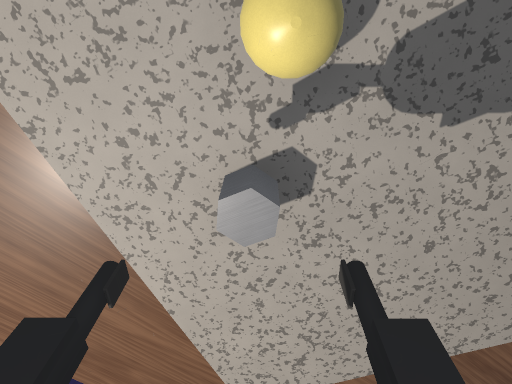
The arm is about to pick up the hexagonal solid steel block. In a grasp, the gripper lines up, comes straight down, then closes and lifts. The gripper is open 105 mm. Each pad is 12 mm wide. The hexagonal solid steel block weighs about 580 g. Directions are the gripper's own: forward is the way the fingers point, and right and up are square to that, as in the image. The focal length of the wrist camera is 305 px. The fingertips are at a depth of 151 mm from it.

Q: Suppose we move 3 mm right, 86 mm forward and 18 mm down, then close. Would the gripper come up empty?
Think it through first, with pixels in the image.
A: Open fingertips: [180, 210] and [316, 210]
Their height above the table: 31 mm
Way in: clear.
The fingers overlap it by 12 mm from their tips.
Width at the pads: 45 mm
Once gripped, the pads press on it about 5° from head-on.
Weight: about 580 g
Center of mass: [248, 204], 0 mm horizontally from the middle of where it's gripped
The pads can hold that.
Answer: No
